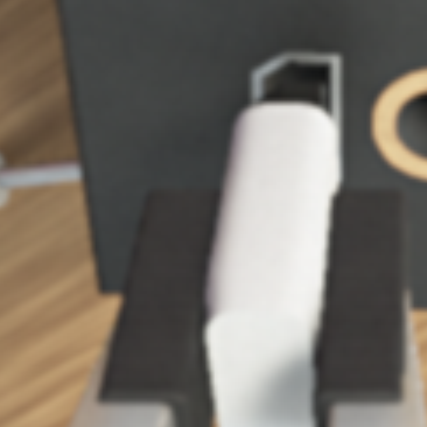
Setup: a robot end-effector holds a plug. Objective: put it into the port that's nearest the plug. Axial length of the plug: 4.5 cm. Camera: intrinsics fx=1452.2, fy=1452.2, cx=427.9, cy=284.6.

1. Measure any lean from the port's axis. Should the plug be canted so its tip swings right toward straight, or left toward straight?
Right
